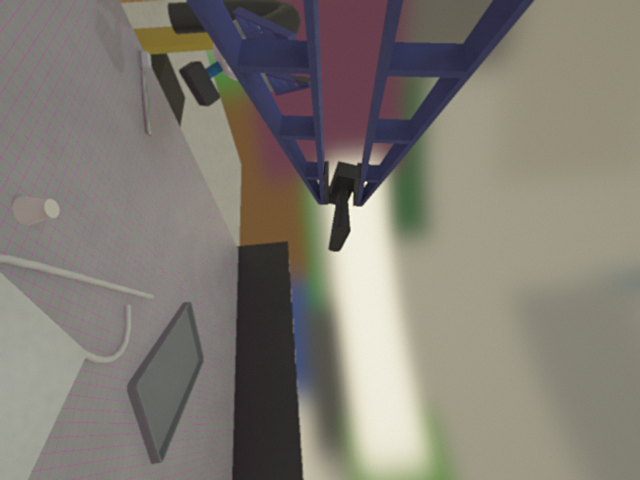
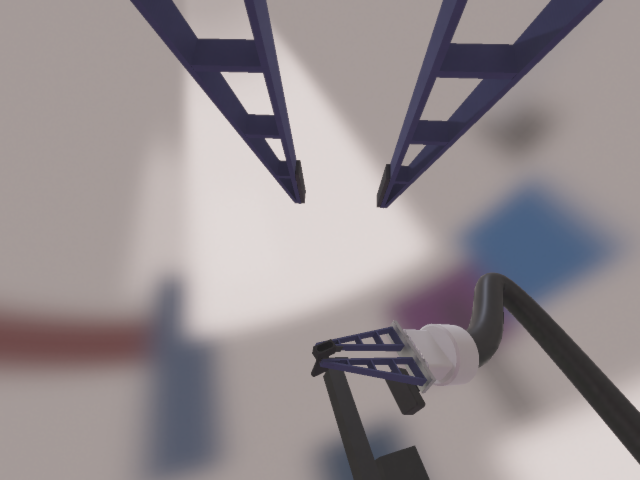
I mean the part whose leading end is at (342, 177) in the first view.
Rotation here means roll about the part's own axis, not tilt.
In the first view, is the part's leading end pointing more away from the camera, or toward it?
Away
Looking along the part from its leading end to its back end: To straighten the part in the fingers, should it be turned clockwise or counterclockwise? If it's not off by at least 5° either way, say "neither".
Clockwise
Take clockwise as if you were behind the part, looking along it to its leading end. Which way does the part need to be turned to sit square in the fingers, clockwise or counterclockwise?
Counterclockwise
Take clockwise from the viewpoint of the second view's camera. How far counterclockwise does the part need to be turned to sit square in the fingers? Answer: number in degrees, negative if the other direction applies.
-13
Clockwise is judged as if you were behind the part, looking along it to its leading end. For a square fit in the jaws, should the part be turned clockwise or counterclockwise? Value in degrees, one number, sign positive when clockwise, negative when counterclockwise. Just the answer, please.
-13
